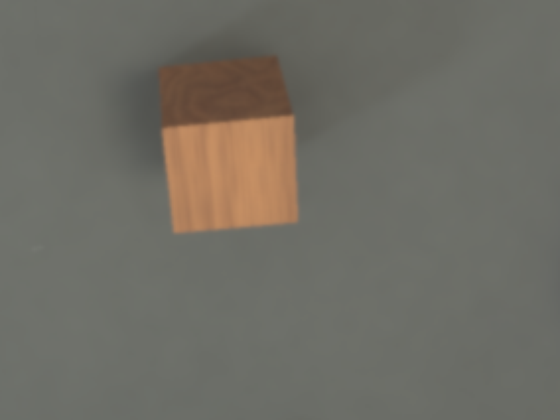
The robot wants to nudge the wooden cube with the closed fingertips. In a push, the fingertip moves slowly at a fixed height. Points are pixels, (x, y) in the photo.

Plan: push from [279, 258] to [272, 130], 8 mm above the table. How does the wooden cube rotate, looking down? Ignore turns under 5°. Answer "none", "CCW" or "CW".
CCW
